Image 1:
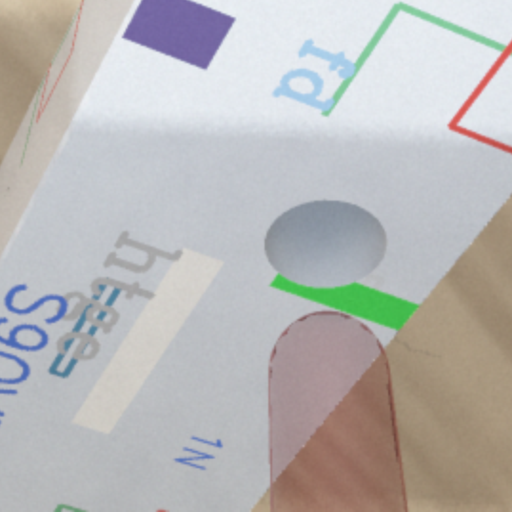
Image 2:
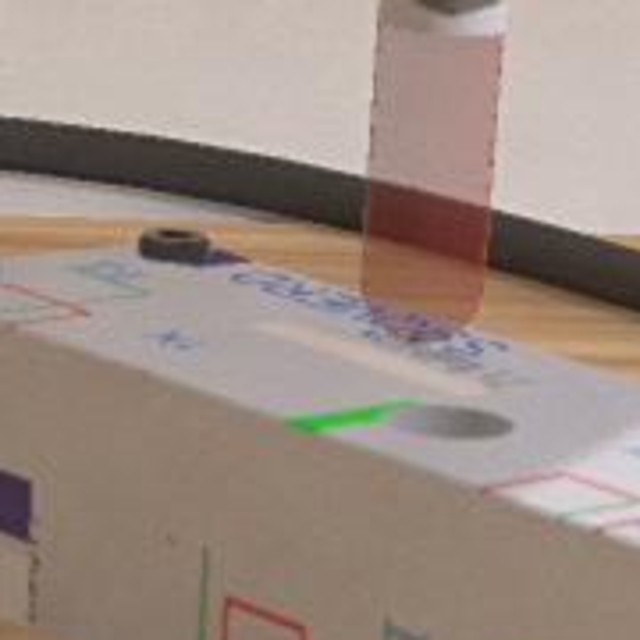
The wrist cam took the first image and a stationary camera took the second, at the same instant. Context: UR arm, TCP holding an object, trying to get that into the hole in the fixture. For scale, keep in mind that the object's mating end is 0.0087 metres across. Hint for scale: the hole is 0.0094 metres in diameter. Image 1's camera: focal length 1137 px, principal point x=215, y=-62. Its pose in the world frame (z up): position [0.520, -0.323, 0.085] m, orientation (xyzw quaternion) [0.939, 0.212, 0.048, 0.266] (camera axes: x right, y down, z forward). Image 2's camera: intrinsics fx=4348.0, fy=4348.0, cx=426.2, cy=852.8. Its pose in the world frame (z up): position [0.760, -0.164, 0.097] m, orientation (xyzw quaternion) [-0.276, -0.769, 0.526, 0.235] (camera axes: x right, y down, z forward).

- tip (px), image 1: x=325, y=326
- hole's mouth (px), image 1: x=325, y=245
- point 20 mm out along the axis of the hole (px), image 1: x=345, y=488
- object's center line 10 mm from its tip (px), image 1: x=334, y=448
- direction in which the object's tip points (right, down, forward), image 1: [0.02, -0.52, 0.85]
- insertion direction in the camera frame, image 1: [0.02, -0.52, 0.85]
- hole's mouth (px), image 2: x=447, y=422
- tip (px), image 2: x=418, y=340
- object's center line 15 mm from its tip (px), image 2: x=433, y=127
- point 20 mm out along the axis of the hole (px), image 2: x=469, y=139
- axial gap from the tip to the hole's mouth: 0.005 m
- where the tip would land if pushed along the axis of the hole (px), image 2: x=412, y=415
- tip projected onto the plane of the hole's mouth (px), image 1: x=321, y=270
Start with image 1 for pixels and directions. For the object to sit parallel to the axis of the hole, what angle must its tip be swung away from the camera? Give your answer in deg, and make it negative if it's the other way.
0
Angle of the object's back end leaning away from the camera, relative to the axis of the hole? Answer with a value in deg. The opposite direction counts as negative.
0
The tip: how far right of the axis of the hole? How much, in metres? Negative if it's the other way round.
0.000
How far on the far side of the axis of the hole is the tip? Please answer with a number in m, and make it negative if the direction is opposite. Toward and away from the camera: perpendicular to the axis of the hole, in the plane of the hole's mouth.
0.003
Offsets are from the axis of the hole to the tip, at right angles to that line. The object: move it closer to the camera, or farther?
Closer
